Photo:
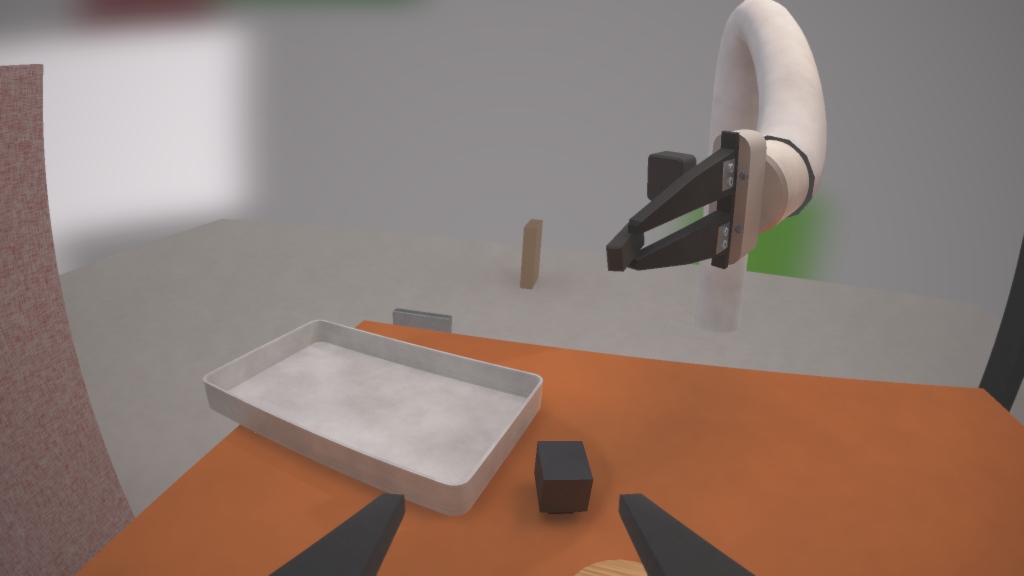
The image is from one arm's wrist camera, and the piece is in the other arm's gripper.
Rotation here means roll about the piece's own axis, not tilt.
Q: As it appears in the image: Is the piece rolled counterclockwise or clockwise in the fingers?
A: counterclockwise
